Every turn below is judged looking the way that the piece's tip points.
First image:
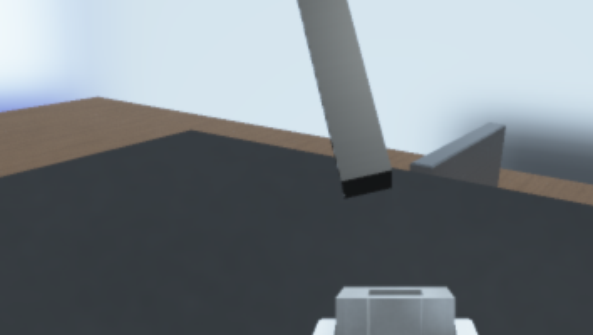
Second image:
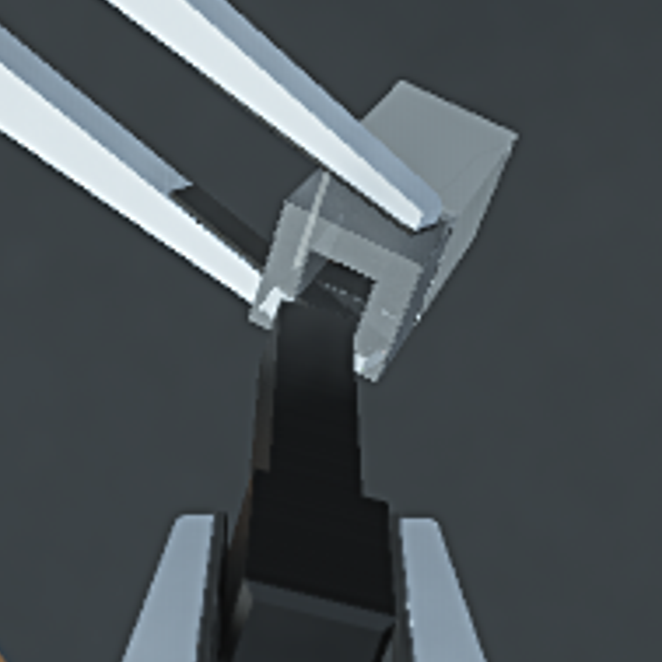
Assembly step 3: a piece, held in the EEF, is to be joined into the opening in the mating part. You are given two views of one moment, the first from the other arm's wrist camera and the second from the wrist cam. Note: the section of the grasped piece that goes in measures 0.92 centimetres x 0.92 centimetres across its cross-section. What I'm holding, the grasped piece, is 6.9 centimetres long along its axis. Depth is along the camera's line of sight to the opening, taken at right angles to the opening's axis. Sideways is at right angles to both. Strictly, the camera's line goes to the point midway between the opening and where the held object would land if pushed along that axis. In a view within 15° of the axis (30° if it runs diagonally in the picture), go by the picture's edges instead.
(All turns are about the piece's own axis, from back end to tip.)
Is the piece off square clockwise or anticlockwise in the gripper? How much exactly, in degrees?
clockwise, 15.5°
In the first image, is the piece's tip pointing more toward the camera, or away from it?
toward
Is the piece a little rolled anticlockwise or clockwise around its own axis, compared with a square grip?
clockwise
